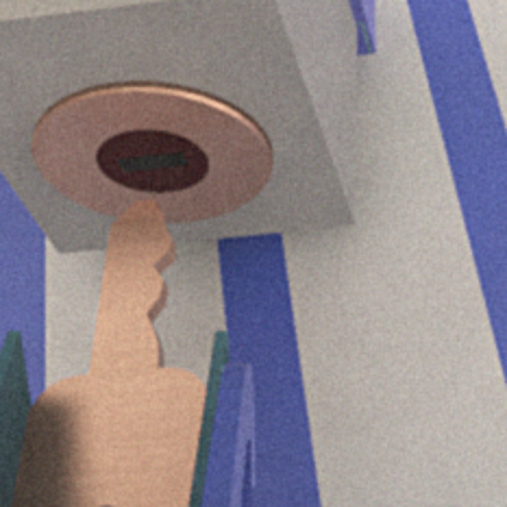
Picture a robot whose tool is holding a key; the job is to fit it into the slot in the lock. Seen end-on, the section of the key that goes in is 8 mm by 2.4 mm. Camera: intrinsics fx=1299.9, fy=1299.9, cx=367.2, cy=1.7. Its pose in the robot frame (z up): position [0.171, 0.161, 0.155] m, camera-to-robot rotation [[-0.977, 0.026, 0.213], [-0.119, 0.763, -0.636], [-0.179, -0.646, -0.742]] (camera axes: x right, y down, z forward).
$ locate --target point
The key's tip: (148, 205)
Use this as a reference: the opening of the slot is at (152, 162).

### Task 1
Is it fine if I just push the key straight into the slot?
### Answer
Yes. It's lined up and straight, so slide it straight in.
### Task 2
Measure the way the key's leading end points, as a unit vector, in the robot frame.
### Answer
[0.13, -0.99, 0.00]
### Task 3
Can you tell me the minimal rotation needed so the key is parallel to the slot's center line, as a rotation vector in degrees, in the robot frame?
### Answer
[0, 0, 0]
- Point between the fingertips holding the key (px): (125, 394)
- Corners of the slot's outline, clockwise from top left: (115, 158), (182, 151), (189, 165), (123, 172)
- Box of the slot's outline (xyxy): [115, 151, 189, 172]
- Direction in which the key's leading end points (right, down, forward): [0.00, -0.75, 0.66]
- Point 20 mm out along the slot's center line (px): (134, 308)
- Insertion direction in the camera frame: [0.00, -0.75, 0.66]
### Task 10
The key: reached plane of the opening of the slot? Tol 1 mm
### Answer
No
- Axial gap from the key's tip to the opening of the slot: 6.4 mm
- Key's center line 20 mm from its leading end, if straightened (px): (128, 360)
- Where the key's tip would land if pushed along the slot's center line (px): (154, 161)
